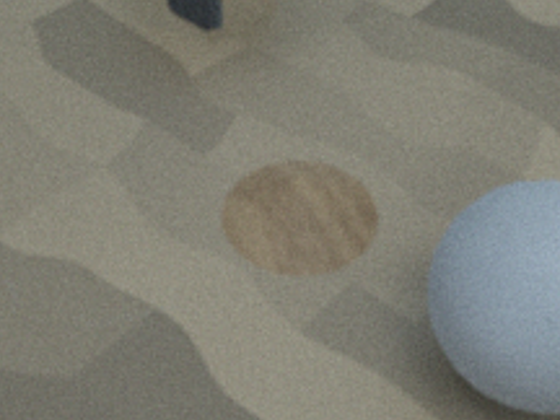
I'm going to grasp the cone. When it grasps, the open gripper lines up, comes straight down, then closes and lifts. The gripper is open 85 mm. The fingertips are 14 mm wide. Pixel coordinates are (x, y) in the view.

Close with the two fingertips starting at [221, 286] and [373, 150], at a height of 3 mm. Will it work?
No.
